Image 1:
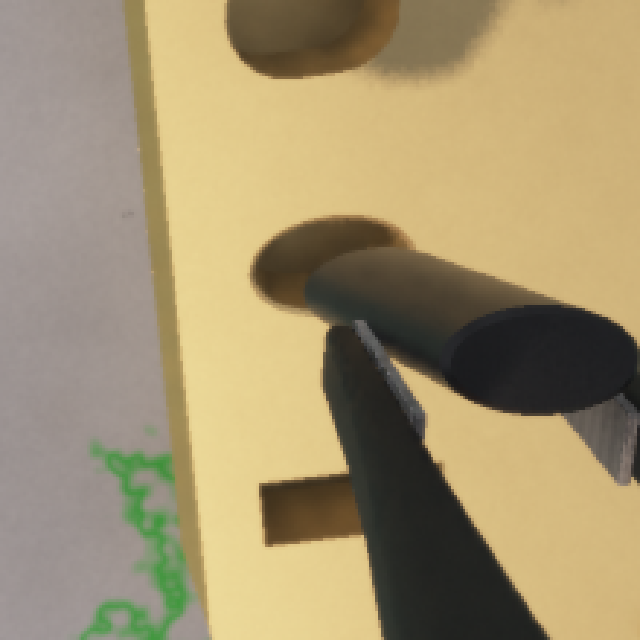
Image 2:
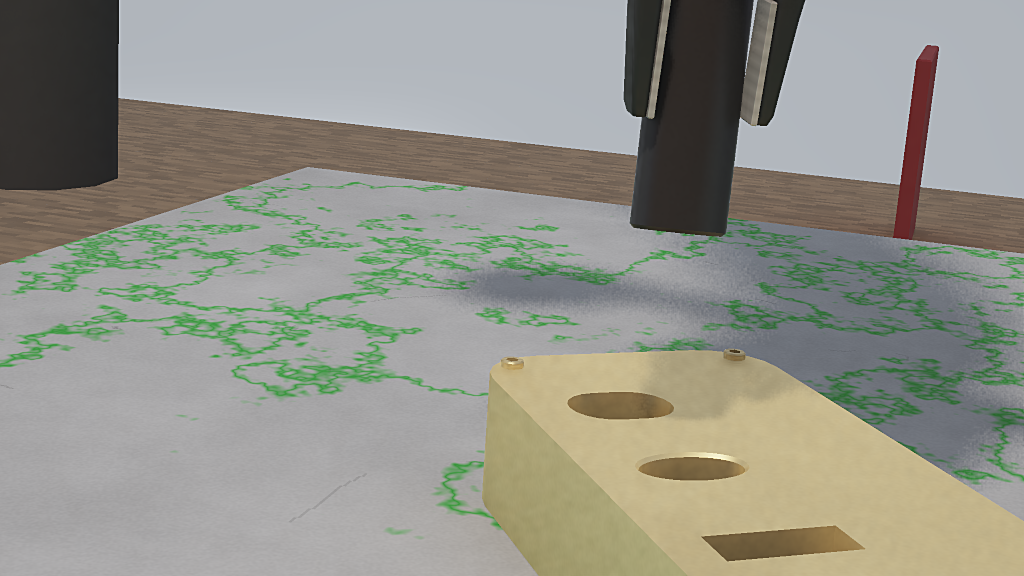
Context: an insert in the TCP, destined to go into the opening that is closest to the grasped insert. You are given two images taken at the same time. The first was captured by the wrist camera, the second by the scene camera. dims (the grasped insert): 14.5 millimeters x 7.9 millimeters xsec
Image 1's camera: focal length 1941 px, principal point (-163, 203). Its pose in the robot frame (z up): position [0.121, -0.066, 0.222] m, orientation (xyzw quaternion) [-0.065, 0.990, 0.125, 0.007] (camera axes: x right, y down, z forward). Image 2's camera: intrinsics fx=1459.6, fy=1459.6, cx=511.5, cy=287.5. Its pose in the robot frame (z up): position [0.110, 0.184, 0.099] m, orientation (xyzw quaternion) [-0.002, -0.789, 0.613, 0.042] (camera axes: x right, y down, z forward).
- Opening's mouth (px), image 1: (333, 266)
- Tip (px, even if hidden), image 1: (383, 291)
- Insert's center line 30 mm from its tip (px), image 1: (515, 349)
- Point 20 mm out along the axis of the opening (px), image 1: (378, 324)
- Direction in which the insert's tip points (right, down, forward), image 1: [-0.04, -0.10, 0.99]
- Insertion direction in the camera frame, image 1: [0.03, -0.25, 0.97]
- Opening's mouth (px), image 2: (692, 466)
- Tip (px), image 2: (677, 232)
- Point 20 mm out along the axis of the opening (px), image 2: (705, 334)
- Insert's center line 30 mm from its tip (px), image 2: (701, 24)
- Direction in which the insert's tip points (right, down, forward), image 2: [-0.11, 0.99, 0.08]
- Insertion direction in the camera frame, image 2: [-0.06, 0.97, 0.24]
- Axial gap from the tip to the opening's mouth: 33.3 mm
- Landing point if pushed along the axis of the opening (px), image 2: (657, 448)
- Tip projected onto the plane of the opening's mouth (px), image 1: (306, 198)
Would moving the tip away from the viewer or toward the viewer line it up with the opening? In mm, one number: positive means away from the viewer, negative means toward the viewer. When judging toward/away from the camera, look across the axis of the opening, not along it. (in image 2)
-5.9
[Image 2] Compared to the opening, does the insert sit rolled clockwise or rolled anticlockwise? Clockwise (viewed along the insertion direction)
Clockwise
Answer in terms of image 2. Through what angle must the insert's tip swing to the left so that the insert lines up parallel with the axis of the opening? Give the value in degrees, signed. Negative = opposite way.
-1.1
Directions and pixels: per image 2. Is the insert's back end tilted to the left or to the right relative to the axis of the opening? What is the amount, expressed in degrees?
Right, 1.1°
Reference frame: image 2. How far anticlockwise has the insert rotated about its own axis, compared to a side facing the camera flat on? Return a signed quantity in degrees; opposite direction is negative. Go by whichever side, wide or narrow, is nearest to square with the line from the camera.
17.8
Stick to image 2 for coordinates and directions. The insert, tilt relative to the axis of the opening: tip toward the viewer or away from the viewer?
Toward
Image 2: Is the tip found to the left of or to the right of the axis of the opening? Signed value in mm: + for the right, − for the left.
-5.4
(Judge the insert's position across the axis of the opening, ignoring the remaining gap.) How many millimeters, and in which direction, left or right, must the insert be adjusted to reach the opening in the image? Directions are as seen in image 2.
5.4 mm, right
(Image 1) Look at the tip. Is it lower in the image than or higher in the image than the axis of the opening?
Higher
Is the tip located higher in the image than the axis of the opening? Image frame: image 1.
Yes
